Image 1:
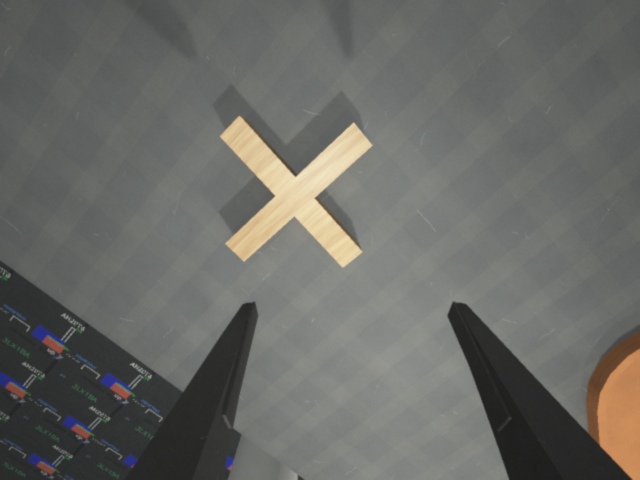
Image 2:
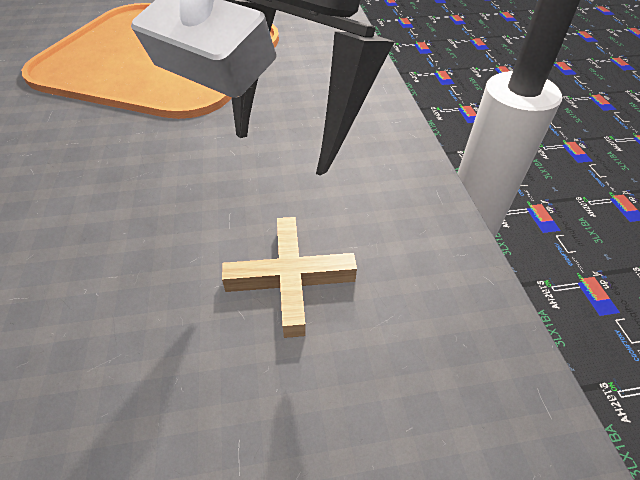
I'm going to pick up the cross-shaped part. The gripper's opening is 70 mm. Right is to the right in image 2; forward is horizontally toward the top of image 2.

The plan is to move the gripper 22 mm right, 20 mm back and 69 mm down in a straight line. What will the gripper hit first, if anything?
Nothing
